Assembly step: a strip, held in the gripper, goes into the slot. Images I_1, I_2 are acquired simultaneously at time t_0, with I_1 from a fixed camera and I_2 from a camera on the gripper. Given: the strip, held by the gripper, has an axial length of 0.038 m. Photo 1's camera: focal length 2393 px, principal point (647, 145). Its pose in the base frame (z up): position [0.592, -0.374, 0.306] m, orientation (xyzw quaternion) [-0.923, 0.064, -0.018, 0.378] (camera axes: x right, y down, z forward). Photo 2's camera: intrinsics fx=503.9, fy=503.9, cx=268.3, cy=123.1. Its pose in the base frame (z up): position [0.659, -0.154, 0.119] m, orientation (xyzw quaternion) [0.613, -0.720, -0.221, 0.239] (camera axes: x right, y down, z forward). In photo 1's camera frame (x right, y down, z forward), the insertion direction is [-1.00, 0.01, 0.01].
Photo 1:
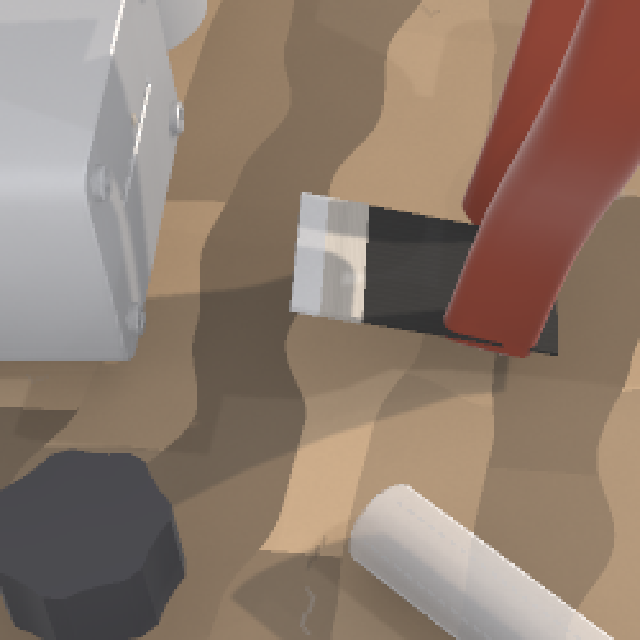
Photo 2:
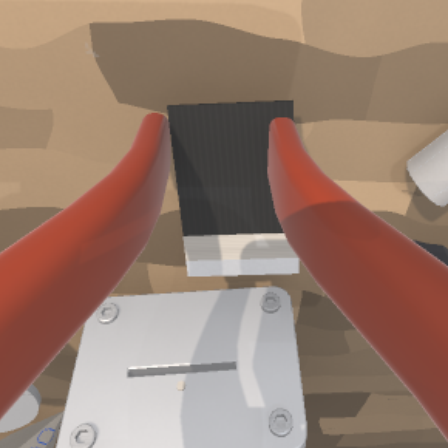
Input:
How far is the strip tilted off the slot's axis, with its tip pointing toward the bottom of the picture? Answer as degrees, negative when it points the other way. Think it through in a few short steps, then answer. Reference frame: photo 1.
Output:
Tip at (296, 250)
20 mm back along its center line: (433, 274)
If it were straight, that would be at (436, 249)
The difference has a component of 26.3 px toward the bottom of the picture
At about 6.98 px/mm, that's 26.3 / 6.98 = 3.8 mm
Its back end leans asin(3.8 / 20) = 11° that way, so its tip points toward the top of the picture
Answer: -11

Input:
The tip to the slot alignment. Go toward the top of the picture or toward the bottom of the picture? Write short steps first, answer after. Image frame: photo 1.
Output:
Tip at (296, 250), slot at (136, 139)
Gap along the axis ≈ 23.8 mm
Pushed straight in, it lands at (129, 251)
Its miss has a component of 111.9 px toward the bottom of the picture
Scale that way ≈ 6.96 px/mm
Offset = 111.9 / 6.96 = 16.1 mm
Answer: Up

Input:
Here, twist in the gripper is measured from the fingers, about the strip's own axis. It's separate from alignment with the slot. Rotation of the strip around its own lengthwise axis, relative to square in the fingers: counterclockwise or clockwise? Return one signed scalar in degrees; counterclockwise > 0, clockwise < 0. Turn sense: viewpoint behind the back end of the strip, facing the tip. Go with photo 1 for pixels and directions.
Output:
-6

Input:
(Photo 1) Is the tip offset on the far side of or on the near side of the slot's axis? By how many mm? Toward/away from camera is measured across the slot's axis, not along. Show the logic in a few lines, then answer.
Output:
Photo 1: tip at (296, 250), slot at (136, 139)
Photo 2: tip at (243, 273), slot at (182, 368)
Let g be the gap along the axis, d the offset away from photo 1's camera, and s the offset downward in photo 1
s ≈ 16.1 mm
In photo 1 it looks 22.1 mm out along the axis: 0.98 g + 0.22 d - 0.01 s = 22.1
In photo 2 it looks 14.0 mm out along the axis: 0.46 g + 0.78 d + 0.42 s = 14.0
Solving: g = 23.8 mm, d = -4.7 mm
Answer: Near side, 4.7 mm

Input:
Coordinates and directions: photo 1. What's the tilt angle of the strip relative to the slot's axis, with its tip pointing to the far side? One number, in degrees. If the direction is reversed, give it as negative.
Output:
-14

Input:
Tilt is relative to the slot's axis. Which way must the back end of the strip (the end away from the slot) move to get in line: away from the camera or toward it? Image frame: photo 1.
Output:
Toward it
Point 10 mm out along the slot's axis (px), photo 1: (205, 139)
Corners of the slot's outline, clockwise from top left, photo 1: (148, 76), (150, 85), (124, 205), (122, 197)
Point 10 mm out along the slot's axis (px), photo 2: (177, 345)
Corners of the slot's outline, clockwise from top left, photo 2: (128, 368), (235, 361), (235, 368), (127, 376)
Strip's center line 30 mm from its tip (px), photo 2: (233, 144)
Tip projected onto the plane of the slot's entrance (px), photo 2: (246, 333)
